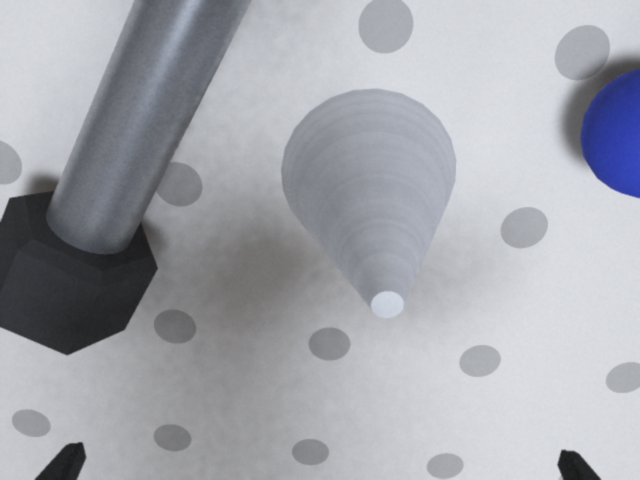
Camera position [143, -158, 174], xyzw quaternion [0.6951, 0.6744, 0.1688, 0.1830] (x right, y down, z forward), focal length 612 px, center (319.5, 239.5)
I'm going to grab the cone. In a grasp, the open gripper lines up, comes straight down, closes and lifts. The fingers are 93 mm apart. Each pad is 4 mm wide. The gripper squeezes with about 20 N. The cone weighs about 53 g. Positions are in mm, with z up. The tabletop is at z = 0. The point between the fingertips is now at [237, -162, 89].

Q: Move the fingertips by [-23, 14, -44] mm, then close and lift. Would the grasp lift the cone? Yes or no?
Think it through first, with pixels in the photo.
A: Open fingertips: [186, 236] and [574, 241]
Their height above the table: 45 mm
Way in: clear.
The fingers overlap it by 24 mm from their tips.
Width at the pads: 22 mm
Once gripped, the pads press on it about 20° from head-on.
Weight: about 53 g
Center of mass: [372, 202], 3 mm horizontally from the middle of where it's gripped
The pads can hold that.
Answer: Yes

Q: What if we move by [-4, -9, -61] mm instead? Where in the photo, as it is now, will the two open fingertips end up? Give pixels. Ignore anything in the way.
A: [124, 271] and [455, 276]

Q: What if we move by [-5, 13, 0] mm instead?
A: [145, 428] and [631, 435]
